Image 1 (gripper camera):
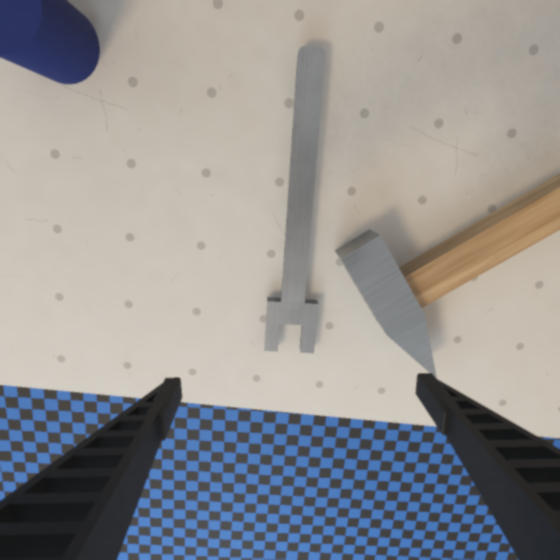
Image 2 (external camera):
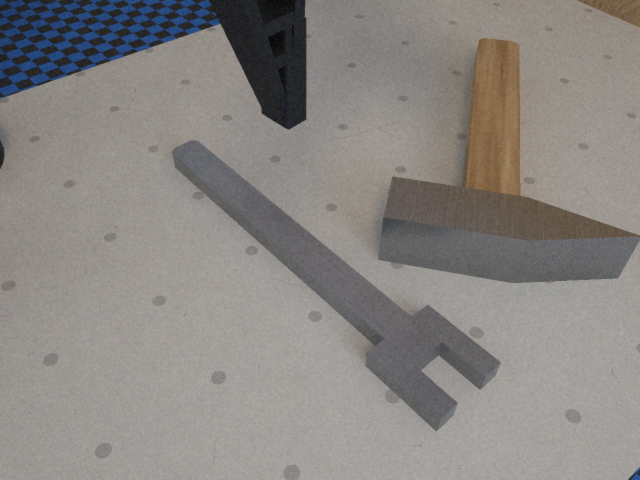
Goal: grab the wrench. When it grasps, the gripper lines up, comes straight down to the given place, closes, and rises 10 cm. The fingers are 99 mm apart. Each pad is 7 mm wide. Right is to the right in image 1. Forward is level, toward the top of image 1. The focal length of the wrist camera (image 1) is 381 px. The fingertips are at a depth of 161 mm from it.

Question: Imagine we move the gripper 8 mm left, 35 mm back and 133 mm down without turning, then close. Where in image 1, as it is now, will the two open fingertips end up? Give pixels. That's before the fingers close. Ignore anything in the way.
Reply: (213, 336) and (339, 334)

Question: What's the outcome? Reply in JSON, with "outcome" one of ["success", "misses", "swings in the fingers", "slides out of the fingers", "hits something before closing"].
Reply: {"outcome": "misses"}
